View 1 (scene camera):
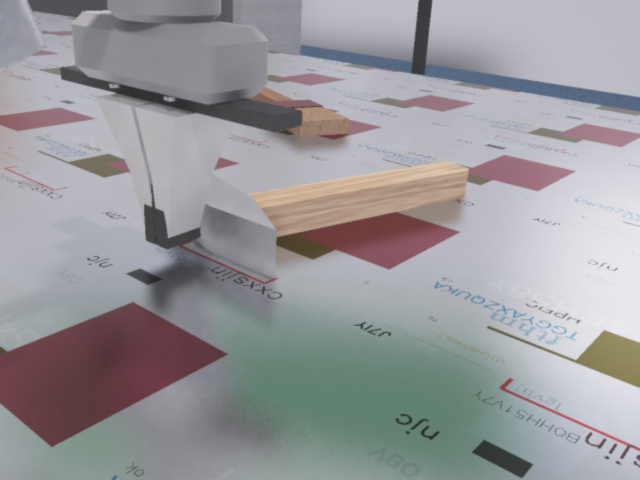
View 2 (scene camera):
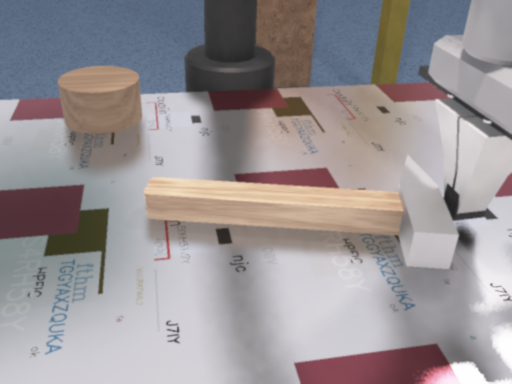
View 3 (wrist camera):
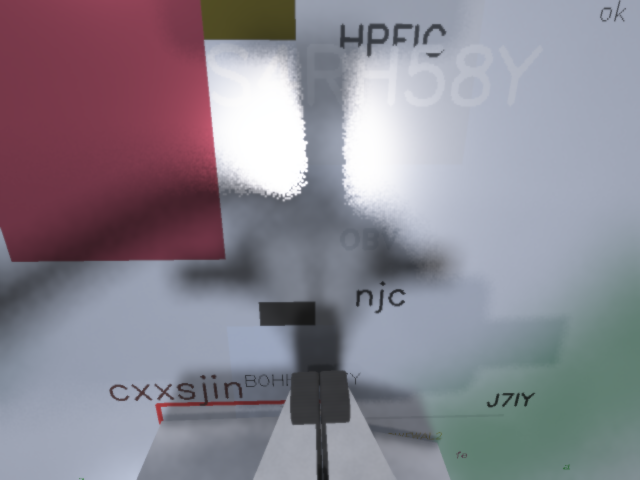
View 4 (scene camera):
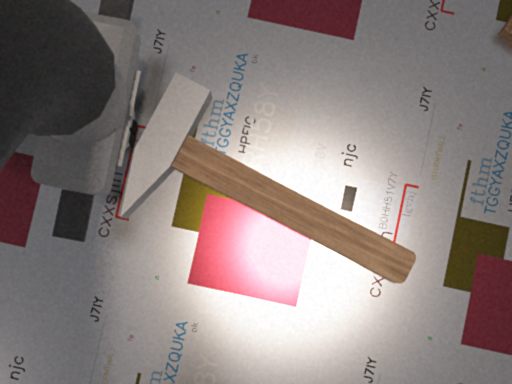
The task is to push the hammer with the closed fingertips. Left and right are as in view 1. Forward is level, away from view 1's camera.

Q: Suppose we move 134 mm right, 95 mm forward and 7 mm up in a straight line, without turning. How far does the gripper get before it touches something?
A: About 4 mm
